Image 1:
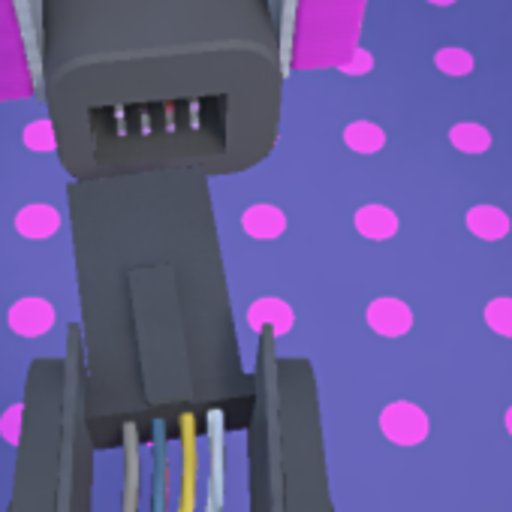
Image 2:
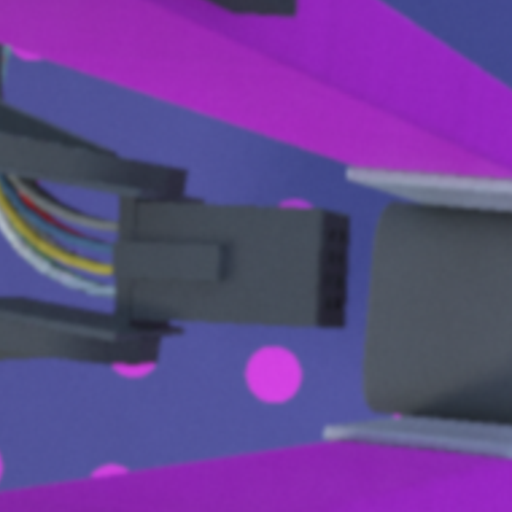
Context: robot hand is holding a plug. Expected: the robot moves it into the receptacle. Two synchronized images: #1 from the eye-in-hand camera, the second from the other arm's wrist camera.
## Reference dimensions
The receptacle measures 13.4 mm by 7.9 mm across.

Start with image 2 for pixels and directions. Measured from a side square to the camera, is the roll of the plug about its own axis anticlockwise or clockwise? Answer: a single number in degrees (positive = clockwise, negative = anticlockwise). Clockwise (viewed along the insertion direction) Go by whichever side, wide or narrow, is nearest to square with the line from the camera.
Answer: -2
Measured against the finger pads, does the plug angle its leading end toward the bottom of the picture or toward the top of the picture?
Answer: Up
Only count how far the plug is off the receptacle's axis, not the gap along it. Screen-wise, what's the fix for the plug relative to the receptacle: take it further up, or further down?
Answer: Take it further down on the screen.
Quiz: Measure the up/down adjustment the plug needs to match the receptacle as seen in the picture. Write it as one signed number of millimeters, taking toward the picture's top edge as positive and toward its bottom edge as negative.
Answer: -2.8 mm
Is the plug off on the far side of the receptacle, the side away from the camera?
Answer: Yes
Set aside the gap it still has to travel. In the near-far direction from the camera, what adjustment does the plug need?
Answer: Move it nearer the camera.
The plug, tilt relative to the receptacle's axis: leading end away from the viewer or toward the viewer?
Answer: Toward
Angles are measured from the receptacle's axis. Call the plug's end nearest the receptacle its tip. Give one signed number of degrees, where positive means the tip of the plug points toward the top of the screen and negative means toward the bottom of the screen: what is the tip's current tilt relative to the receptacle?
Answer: 3
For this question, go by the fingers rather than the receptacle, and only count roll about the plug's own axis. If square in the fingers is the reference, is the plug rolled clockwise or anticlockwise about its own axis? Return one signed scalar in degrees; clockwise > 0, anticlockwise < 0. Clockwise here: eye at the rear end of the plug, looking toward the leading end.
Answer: -2
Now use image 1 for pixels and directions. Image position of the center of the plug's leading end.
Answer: (137, 195)
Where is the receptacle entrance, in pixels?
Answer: (159, 131)
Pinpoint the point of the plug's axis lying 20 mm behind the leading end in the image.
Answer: (166, 382)
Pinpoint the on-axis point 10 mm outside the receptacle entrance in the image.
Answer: (168, 209)
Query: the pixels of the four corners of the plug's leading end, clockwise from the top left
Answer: (65, 180), (204, 162), (203, 209), (75, 226)
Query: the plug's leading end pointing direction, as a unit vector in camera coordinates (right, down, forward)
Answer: [-0.14, -0.92, 0.36]
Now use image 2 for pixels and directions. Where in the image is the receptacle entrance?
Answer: (393, 300)
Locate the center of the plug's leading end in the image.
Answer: (335, 269)
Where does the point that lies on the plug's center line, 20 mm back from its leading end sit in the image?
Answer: (168, 263)
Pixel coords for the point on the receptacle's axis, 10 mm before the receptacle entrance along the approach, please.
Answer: (304, 292)
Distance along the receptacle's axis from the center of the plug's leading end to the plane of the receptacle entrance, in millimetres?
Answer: 7.1 mm
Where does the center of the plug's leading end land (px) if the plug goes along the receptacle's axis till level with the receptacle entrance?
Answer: (398, 275)
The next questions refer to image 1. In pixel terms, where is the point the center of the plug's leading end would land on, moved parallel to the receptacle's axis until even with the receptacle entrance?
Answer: (132, 140)
